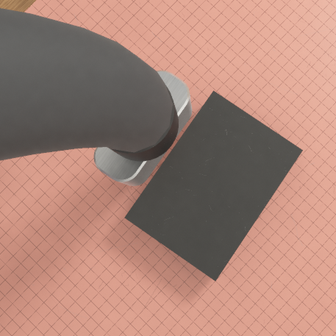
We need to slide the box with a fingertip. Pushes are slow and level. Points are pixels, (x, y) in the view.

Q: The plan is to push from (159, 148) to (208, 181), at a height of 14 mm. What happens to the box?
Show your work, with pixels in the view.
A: In the view, it goes mostly right.
The center of mass is at (214, 184).
The push's line passes through the center of mass.
Pushing right, through the center of mass, slides it with almost no turn.
Answer: It slides along with almost no turn.
